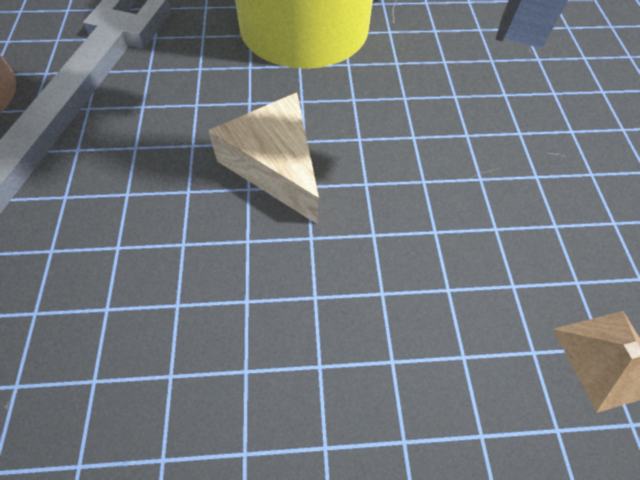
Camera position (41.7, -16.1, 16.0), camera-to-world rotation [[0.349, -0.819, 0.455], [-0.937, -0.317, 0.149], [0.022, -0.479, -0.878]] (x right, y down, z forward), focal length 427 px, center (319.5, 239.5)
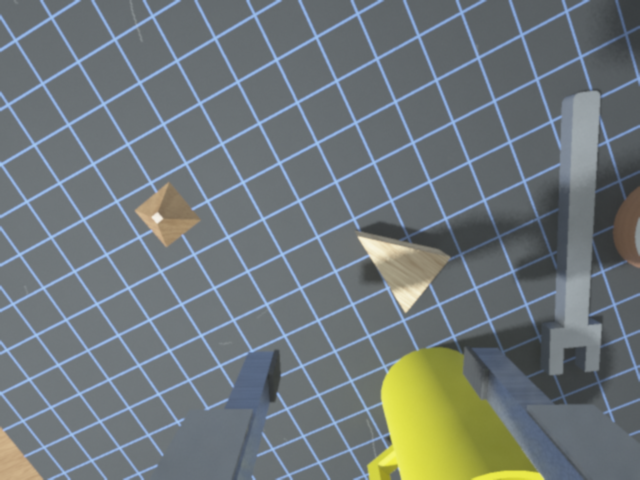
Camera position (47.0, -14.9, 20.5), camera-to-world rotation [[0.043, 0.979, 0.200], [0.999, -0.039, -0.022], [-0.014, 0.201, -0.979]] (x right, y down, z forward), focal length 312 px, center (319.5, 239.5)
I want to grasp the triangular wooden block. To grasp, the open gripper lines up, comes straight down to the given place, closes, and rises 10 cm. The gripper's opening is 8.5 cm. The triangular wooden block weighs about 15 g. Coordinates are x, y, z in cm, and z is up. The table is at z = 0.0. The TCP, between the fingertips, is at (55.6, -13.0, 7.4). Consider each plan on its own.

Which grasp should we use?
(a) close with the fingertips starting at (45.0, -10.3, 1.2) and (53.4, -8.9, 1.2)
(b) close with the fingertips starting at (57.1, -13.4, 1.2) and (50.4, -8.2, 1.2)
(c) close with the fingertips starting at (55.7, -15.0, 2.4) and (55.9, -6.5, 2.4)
(b)

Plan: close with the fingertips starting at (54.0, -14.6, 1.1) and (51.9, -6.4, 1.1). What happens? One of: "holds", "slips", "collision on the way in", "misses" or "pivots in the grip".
holds

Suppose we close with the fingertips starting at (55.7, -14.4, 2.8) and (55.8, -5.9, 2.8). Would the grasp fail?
Yes

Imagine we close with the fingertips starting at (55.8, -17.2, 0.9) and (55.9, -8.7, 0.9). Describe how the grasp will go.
A finger catches its edge, and pushes it aside.

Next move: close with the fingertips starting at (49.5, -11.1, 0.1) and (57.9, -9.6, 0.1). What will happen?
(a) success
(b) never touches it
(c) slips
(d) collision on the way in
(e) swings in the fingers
d

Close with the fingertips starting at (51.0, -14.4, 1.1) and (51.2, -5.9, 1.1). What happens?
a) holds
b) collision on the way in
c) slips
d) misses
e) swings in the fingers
a

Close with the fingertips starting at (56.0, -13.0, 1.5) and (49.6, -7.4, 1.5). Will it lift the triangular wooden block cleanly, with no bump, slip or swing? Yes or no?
Yes
